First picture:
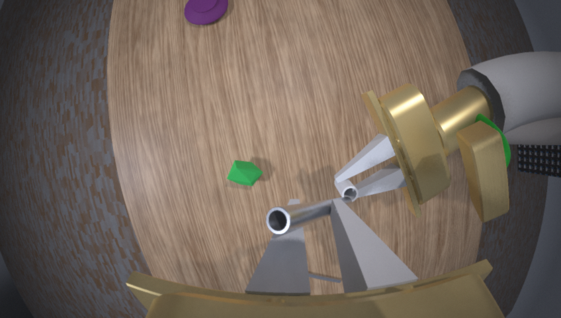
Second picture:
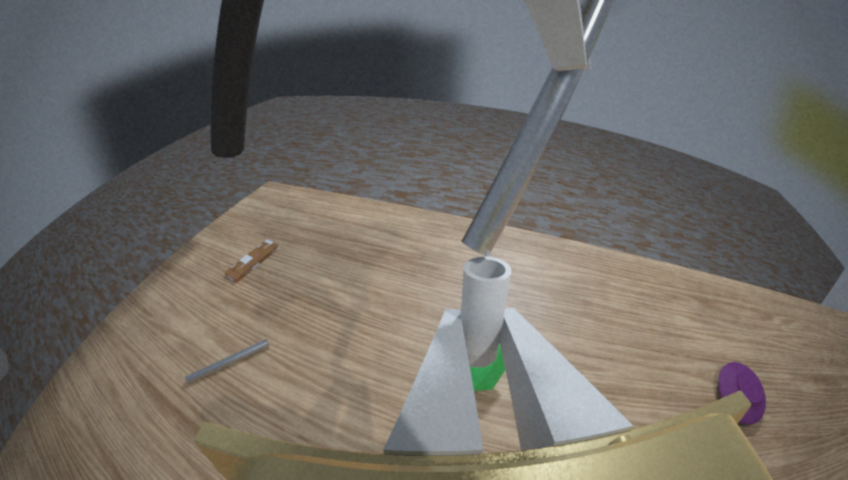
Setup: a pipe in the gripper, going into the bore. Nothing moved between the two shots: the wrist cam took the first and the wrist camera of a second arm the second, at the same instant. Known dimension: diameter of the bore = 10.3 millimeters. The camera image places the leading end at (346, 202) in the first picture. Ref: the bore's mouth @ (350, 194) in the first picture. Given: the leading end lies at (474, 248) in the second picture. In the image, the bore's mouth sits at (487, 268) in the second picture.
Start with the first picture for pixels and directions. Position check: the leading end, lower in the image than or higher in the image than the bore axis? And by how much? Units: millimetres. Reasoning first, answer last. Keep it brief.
Leading end at (346, 202), bore at (350, 194)
Gap along the axis ≈ 3.2 mm
Pushed straight in, it lands at (345, 201)
Its miss has a component of 6.6 px down in the image
Scale that way ≈ 1.21 px/mm
Offset = 6.6 / 1.21 = 5.5 mm
Answer: lower, 5.5 mm
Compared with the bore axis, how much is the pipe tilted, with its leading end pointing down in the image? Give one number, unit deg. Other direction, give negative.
+17
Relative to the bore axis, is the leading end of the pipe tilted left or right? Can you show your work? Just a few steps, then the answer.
Leading end at (346, 202)
50 mm back along its center line: (328, 207)
If it were straight, that would be at (365, 235)
The difference has a component of 37.9 px left
At about 1.74 px/mm, that's 37.9 / 1.74 = 21.8 mm
Its rear end leans asin(21.8 / 50) = 26° that way, so its leading end points right
Answer: right
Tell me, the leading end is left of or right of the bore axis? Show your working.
Leading end at (346, 202), bore at (350, 194)
Gap along the axis ≈ 3.2 mm
Pushed straight in, it lands at (345, 201)
Its miss has a component of 4.1 px left
Scale that way ≈ 1.23 px/mm
Offset = 4.1 / 1.23 = 3.3 mm
Answer: left
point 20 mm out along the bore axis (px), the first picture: (357, 204)
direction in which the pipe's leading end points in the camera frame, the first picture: [0.49, 0.13, 0.86]
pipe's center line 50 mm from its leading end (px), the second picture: (553, 98)
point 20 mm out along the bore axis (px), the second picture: (493, 199)
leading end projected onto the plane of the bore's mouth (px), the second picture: (474, 258)
